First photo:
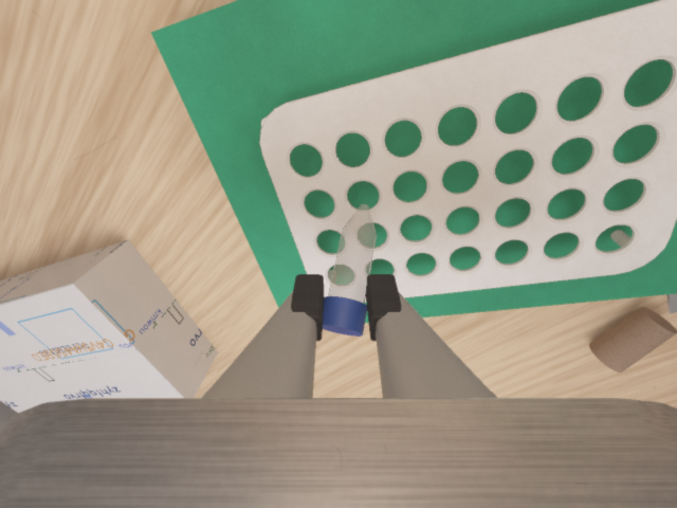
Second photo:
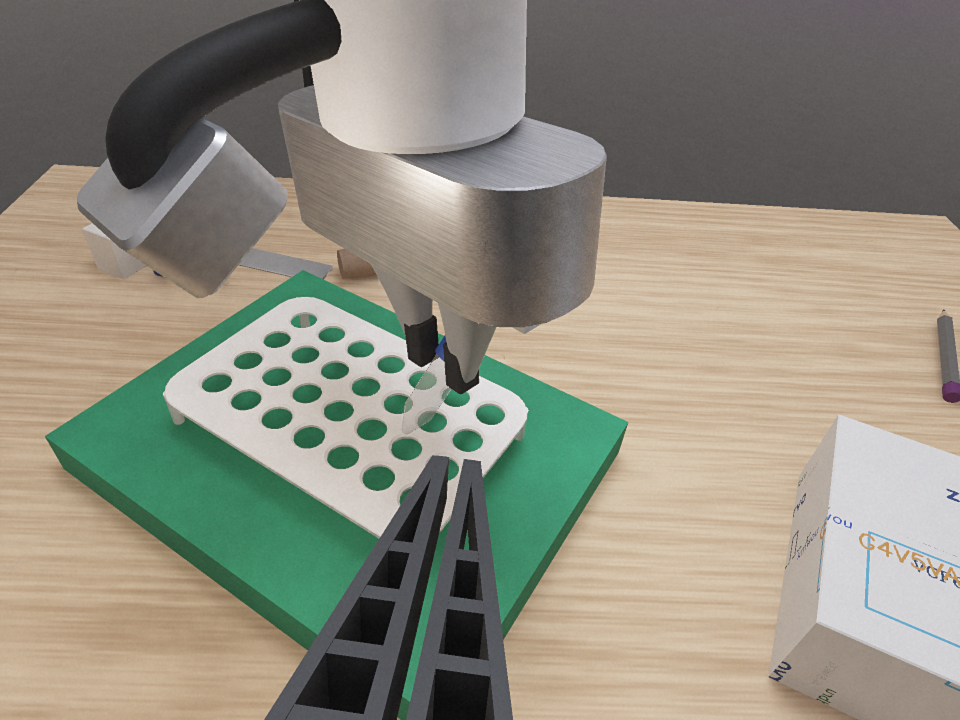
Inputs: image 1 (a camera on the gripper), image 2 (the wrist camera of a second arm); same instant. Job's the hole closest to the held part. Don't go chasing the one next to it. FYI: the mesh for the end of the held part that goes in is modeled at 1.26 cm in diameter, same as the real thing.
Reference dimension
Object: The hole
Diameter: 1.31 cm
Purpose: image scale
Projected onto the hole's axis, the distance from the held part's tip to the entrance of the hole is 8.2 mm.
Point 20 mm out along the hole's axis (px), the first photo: [359, 220]
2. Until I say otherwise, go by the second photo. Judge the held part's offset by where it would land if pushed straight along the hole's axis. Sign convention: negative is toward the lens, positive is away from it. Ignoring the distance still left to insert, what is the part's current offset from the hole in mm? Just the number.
0.8
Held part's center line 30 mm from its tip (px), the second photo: [441, 375]
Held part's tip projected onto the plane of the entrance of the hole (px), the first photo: [365, 197]
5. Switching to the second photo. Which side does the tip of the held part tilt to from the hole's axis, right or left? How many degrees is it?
Left, 30°
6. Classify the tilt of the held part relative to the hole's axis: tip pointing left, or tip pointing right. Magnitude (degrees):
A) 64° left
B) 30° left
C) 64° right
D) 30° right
B
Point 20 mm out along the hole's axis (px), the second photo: [406, 414]
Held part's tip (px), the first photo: [364, 206]
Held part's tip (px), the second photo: [404, 432]
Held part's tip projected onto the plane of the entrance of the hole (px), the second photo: [405, 445]
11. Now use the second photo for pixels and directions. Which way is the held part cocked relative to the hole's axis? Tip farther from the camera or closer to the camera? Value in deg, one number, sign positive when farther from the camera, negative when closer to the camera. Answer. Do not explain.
-18
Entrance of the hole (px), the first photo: [362, 197]
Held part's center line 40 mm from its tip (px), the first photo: [344, 309]
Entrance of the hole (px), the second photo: [406, 446]
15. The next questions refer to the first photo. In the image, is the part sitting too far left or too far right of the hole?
Right
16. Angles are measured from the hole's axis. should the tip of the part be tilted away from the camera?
yes
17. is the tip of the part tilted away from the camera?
no
